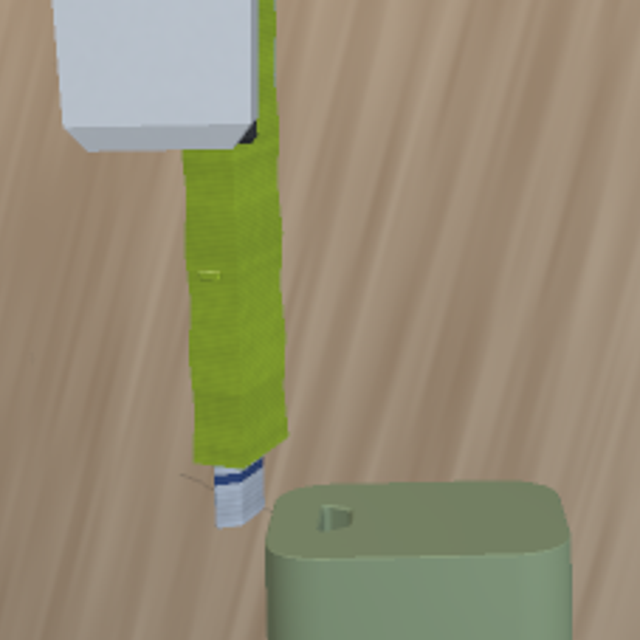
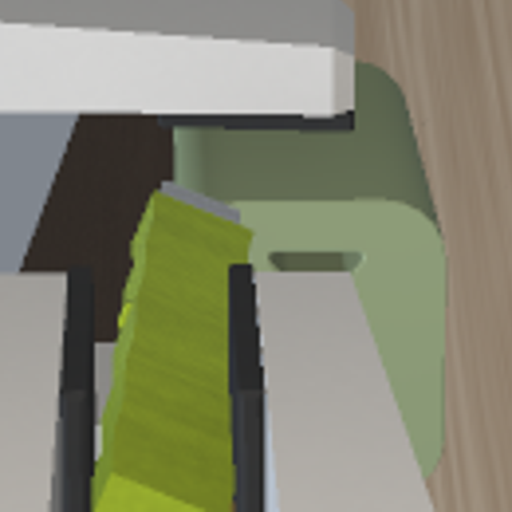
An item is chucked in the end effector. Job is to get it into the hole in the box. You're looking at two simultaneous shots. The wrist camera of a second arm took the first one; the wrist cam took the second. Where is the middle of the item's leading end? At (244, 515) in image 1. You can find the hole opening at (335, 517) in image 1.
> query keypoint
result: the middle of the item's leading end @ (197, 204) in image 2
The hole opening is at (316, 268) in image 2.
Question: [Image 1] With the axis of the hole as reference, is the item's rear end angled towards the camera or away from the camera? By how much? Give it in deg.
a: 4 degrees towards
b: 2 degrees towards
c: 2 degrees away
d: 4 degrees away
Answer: a
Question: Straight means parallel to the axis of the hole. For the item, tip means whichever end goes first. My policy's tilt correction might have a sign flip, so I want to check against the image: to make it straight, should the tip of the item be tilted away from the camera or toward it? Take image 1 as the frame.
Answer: The tip should be tilted toward the camera.
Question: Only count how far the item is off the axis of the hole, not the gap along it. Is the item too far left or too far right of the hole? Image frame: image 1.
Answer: left
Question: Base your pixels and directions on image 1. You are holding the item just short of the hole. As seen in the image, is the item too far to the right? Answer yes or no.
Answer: No
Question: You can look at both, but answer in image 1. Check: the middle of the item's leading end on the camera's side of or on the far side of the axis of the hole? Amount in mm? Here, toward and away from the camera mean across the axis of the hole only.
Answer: 7.6 mm to the camera's side
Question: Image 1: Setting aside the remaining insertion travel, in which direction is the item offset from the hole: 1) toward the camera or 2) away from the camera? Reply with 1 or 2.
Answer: 1
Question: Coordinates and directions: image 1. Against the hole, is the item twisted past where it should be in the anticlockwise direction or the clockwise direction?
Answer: clockwise
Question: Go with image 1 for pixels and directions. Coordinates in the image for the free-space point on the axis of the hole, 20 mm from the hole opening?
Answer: (329, 248)
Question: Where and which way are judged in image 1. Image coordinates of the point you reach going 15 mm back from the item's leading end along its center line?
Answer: (236, 304)
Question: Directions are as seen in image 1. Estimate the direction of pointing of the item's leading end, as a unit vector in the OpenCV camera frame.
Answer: [0.02, 0.99, 0.15]
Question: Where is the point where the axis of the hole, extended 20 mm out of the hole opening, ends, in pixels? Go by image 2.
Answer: (339, 422)
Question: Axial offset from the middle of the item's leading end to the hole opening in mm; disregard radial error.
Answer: 2.7 mm
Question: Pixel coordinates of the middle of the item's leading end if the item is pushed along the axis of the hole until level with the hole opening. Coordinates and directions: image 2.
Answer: (196, 186)
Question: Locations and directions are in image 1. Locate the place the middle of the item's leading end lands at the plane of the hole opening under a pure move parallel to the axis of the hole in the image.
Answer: (245, 554)
